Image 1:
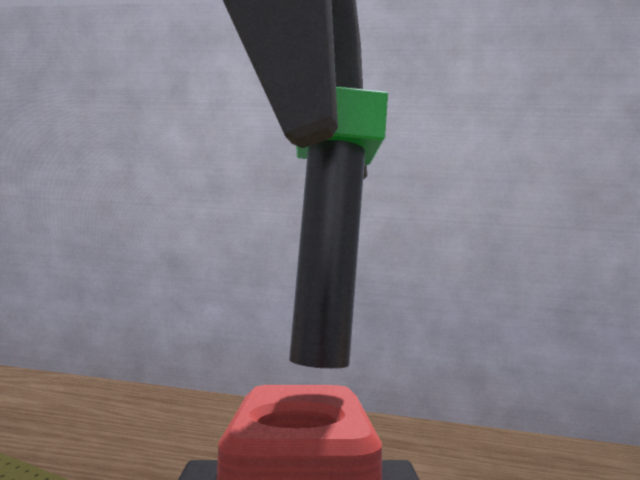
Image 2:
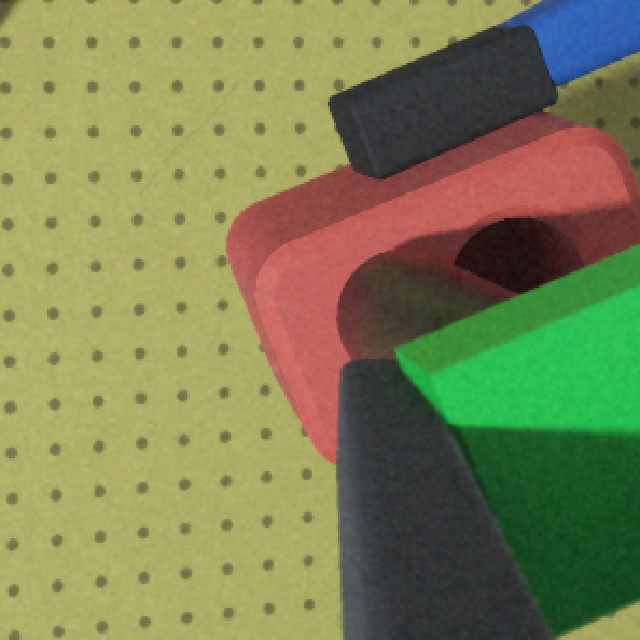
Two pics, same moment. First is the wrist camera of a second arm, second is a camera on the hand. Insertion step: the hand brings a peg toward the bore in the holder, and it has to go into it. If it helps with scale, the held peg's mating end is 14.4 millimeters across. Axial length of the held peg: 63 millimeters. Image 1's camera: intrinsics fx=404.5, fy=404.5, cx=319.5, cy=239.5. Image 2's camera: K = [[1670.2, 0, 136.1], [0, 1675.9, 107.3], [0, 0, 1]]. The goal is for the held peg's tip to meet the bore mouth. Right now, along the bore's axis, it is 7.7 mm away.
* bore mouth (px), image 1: (297, 413)
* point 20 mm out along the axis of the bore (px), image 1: (299, 310)
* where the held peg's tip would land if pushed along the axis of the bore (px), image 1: (318, 395)
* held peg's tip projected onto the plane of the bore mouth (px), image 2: (387, 300)

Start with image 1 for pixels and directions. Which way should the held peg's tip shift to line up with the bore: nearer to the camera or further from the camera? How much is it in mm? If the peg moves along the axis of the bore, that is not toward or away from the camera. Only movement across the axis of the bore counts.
14.6 mm nearer

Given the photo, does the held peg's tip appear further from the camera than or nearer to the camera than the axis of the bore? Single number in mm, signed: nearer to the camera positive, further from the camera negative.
-14.6

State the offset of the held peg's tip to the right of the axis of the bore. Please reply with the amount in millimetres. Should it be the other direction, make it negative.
4.5

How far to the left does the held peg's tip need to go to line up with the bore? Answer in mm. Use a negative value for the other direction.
4.5
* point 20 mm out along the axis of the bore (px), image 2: (581, 332)
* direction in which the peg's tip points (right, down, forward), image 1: [-0.08, 0.99, -0.11]
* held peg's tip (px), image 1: (319, 361)

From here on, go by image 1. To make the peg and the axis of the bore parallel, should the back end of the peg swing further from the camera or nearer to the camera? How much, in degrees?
2 degrees further
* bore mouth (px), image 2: (522, 289)
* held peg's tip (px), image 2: (403, 316)
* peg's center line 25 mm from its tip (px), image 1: (327, 256)
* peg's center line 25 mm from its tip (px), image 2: (467, 357)
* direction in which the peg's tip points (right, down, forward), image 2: [-0.08, -0.03, 1.00]

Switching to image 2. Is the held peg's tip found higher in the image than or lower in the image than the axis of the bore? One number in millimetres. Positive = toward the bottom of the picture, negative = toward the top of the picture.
1.0

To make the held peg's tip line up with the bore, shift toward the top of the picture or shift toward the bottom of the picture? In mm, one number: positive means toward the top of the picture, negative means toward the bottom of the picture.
1.0
